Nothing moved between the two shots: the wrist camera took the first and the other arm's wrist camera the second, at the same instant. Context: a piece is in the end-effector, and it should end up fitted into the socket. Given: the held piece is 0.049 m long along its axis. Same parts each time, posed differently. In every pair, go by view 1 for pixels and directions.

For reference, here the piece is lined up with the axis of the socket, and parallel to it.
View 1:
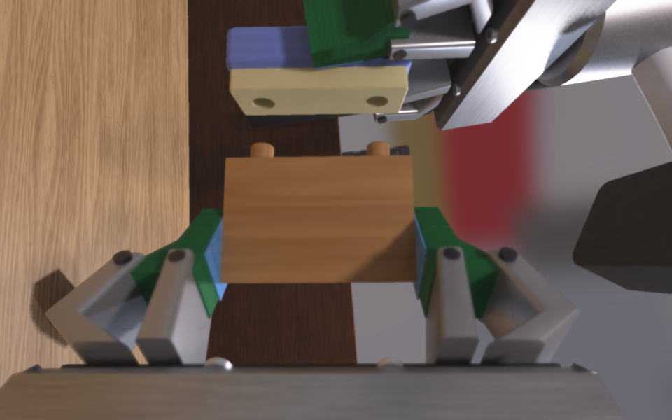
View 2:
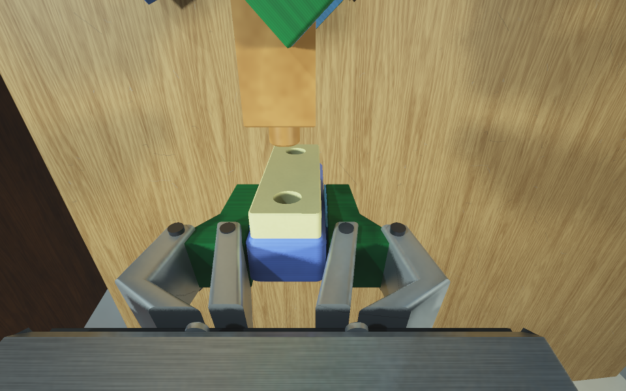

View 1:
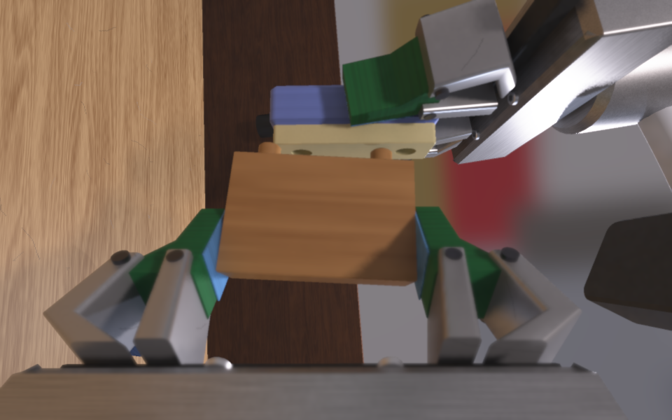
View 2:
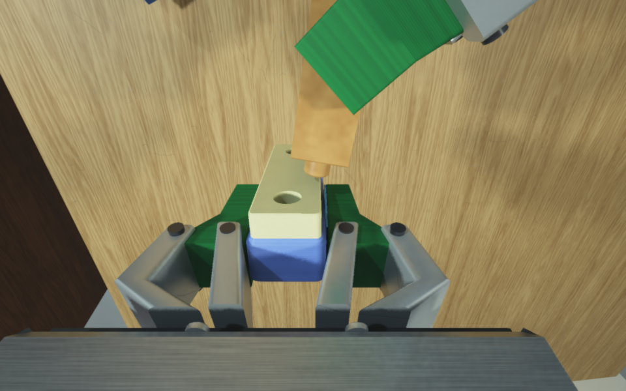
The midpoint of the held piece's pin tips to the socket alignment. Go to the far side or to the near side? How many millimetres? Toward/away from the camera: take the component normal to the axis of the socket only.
far side, 9.1 mm
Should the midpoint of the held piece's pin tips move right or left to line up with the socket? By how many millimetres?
right, 10.9 mm
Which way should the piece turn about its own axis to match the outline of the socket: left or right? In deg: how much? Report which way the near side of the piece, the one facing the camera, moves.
left, 2 degrees
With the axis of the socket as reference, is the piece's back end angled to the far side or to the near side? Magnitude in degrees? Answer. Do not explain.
near side, 9 degrees
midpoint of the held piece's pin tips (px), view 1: (325, 149)

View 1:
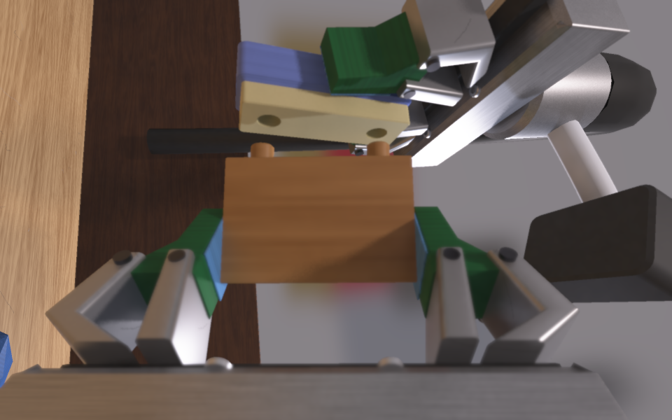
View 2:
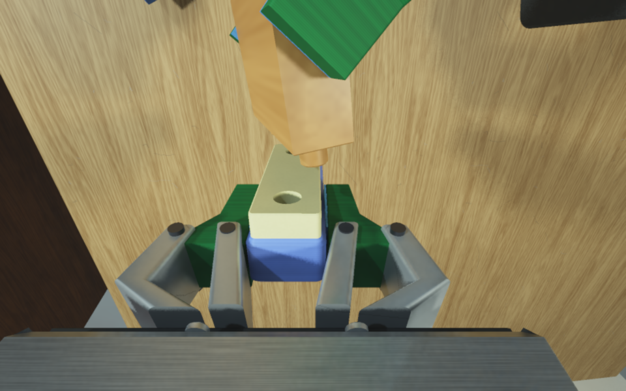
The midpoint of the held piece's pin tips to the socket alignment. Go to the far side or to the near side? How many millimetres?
far side, 2.0 mm
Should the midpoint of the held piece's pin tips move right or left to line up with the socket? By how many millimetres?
right, 2.4 mm
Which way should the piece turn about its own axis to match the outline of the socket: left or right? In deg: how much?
right, 19 degrees
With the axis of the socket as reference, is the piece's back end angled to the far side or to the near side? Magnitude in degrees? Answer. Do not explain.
far side, 7 degrees
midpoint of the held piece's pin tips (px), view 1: (320, 145)

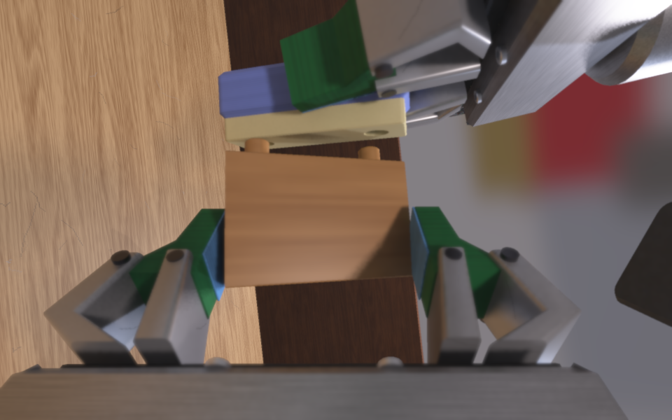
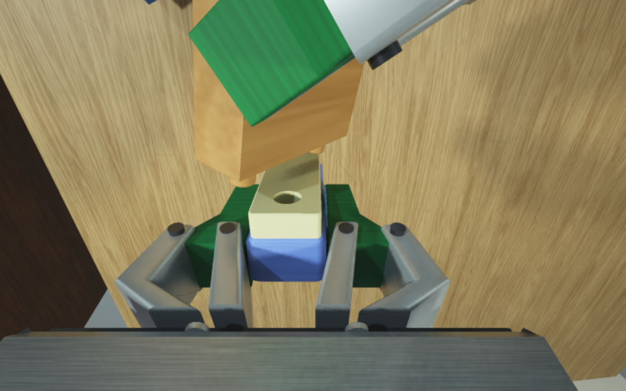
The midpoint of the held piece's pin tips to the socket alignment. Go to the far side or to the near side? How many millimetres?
near side, 3.5 mm
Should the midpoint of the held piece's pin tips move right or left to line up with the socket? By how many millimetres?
right, 0.7 mm
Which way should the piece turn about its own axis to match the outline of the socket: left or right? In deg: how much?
left, 32 degrees
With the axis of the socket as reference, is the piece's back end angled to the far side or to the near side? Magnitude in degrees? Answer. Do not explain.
near side, 11 degrees
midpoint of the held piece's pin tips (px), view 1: (315, 146)

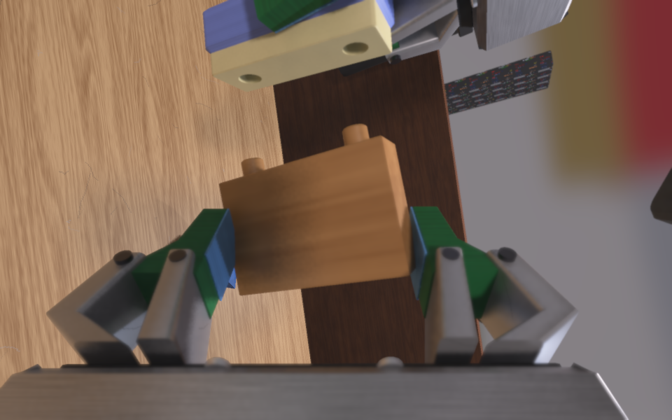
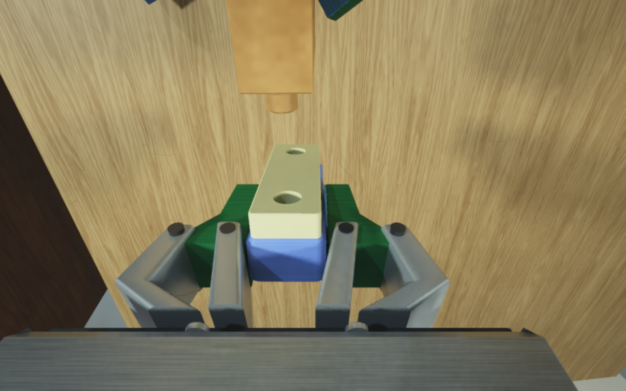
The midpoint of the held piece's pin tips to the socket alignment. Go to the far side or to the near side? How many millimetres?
near side, 1.5 mm
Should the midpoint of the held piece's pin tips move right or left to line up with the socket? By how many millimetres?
right, 2.0 mm
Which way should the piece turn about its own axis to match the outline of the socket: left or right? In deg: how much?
0 degrees
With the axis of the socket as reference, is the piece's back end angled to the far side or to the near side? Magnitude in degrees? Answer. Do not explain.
near side, 3 degrees
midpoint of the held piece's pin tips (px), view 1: (299, 145)
